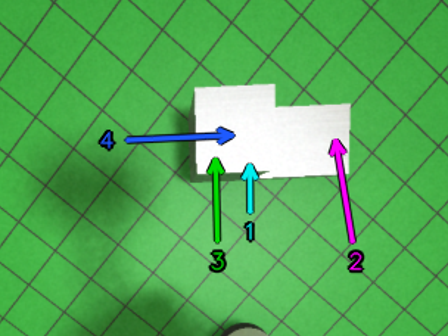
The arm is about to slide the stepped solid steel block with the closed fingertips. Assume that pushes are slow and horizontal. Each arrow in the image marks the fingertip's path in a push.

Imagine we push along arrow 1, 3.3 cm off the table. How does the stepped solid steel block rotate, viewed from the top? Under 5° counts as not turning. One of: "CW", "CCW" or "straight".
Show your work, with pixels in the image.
The push goes from [250, 211] to [249, 166].
In the image, it goes mostly up.
The center of mass is at [247, 141].
The push's line passes through the center of mass.
Pushing up, through the center of mass, slides it with almost no turn.
Answer: straight
